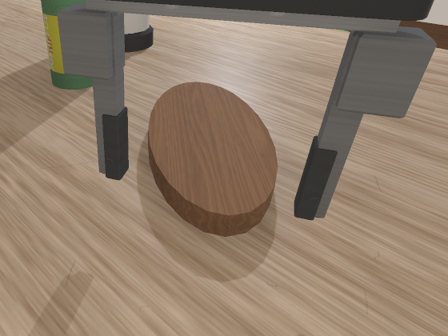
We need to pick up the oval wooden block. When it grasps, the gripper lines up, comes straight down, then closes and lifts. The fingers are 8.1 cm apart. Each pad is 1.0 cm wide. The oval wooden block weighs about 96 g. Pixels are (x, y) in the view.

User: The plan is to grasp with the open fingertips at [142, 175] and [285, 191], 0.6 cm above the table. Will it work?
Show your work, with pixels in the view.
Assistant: Way in: clear.
The fingers overlap it by 0.8 cm from their tips.
Width at the pads: 6.8 cm
Once gripped, the pads press on it about 15° from head-on.
Weight: about 96 g
Center of mass: [206, 138], 5.4 cm horizontally from the middle of where it's gripped
The pads can hold that.
Answer: Yes.
